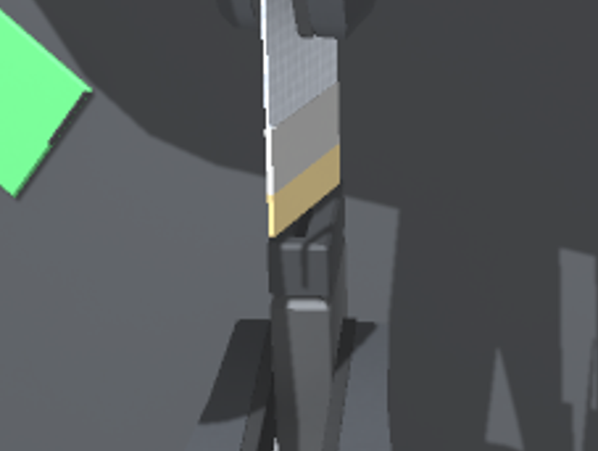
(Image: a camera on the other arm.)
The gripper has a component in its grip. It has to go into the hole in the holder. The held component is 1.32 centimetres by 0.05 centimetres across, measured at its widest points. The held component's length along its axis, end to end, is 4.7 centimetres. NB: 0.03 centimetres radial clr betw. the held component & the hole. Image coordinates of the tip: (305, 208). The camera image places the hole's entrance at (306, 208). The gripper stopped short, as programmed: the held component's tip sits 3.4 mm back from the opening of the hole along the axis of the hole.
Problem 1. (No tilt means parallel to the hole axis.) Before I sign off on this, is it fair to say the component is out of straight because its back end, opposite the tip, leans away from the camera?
No
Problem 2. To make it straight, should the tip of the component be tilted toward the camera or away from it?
The tip should be tilted 3° toward the camera.
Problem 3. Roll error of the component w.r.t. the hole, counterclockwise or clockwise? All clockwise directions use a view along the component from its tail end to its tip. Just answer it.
Clockwise
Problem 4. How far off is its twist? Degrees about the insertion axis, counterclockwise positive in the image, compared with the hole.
-21
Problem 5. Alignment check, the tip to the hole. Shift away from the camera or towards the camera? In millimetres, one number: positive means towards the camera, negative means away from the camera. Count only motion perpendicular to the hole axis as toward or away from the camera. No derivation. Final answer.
-8.5
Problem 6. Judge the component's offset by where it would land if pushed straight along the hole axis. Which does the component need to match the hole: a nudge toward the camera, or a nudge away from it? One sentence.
It needs a nudge away from the camera.
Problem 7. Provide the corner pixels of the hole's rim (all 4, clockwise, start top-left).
(308, 183), (318, 183), (305, 236), (294, 235)
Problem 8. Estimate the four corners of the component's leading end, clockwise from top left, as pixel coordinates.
(269, 235), (334, 182), (339, 183), (274, 236)
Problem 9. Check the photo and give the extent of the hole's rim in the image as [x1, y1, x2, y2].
[294, 183, 318, 236]
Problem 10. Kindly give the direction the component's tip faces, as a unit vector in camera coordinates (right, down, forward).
[-0.08, 0.81, 0.58]
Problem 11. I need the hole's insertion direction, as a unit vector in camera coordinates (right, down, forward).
[-0.05, 0.84, 0.54]
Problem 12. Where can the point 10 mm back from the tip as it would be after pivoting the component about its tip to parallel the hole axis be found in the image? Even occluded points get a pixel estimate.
(301, 102)
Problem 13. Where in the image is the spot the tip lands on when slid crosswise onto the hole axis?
(305, 175)
